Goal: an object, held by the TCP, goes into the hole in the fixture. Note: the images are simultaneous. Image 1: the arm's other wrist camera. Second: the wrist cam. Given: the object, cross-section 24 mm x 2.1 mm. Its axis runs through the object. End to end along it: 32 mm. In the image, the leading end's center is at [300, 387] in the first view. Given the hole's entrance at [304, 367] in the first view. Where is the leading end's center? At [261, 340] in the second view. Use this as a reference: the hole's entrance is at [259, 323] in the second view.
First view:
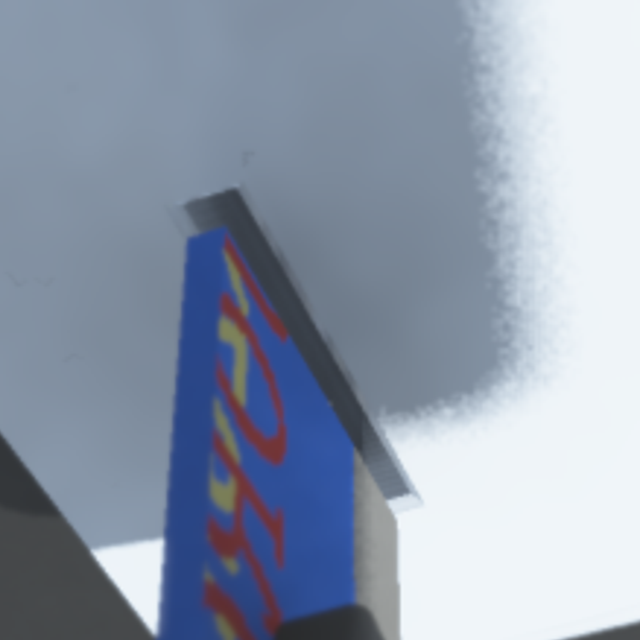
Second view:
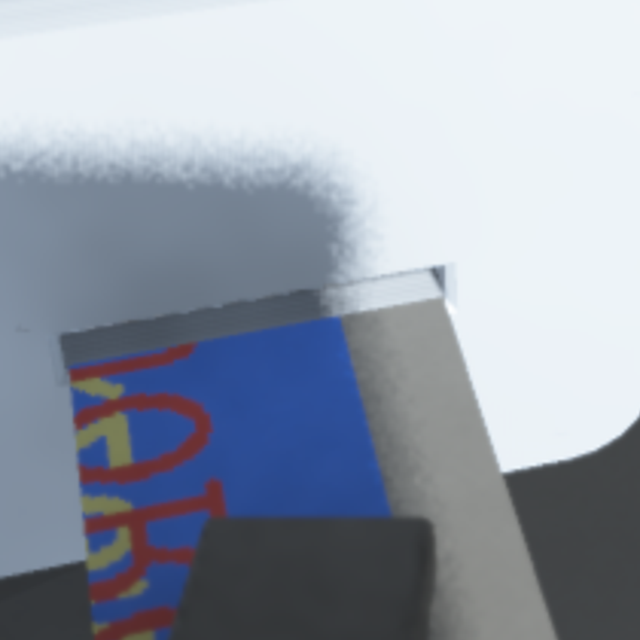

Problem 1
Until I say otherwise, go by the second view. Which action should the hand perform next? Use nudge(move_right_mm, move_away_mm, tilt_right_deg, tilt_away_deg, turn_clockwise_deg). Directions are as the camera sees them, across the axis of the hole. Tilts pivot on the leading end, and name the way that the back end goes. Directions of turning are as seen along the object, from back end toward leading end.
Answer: nudge(0.1, -0.2, 0, 0, 0)
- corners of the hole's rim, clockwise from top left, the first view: [181, 211], [236, 195], [411, 501], [363, 515]
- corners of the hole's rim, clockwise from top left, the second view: [59, 341], [446, 271], [448, 306], [65, 377]
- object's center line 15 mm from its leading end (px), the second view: [295, 498]
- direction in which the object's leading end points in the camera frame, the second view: [-0.31, -0.50, 0.81]
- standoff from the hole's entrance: 2 mm
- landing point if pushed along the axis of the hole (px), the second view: [258, 326]
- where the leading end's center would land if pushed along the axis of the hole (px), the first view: [300, 367]
